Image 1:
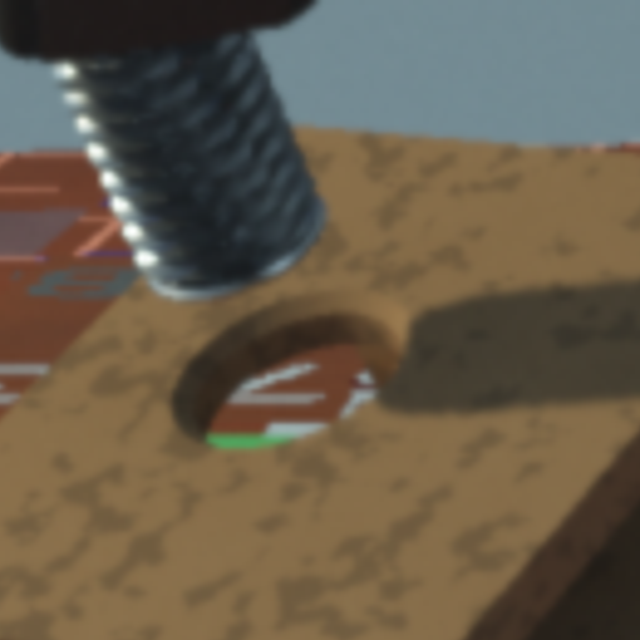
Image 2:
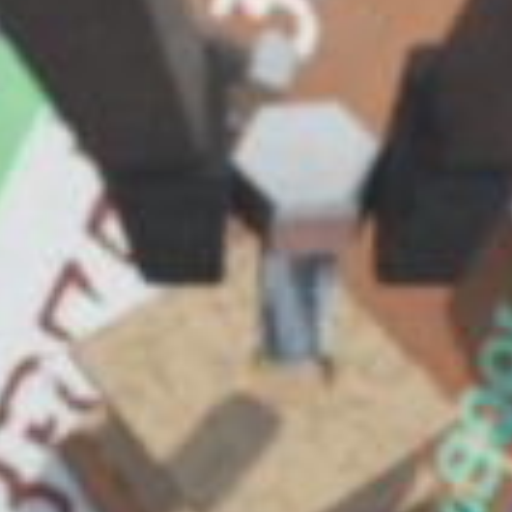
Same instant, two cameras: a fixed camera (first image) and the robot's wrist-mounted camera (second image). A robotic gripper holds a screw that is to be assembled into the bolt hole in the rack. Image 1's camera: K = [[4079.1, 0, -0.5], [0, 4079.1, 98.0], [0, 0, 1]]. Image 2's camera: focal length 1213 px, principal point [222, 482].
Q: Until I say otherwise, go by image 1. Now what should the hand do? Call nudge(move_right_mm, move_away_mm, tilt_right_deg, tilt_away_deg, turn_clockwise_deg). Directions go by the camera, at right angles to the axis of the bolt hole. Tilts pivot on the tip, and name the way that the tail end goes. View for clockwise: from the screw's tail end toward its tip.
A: nudge(0.0, 0.1, -1, 0, 0)
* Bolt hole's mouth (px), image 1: [290, 366]
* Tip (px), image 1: [237, 249]
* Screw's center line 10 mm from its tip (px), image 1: [167, 84]
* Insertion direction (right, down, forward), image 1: [0.38, 0.82, 0.44]
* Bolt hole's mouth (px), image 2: [288, 372]
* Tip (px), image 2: [290, 340]
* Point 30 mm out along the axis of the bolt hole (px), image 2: [301, 227]
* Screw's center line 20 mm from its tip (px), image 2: [299, 242]
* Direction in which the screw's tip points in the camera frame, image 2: [0.00, 0.47, 0.88]
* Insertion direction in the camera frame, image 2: [0.00, 0.48, 0.88]
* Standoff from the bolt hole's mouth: 7.5 mm
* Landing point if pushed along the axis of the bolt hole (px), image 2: [287, 372]
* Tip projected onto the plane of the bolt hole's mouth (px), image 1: [290, 367]
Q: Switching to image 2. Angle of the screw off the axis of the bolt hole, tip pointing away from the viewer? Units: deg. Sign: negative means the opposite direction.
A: +1
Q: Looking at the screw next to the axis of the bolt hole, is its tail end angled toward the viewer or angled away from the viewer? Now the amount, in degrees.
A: Toward, 1°
